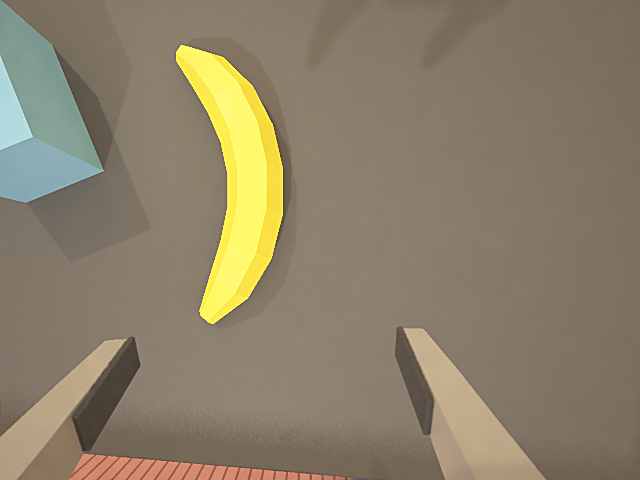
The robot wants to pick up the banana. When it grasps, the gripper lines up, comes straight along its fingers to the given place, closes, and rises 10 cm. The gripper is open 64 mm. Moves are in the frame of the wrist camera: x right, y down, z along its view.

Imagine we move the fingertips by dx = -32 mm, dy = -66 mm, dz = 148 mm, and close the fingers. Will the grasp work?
Yes.
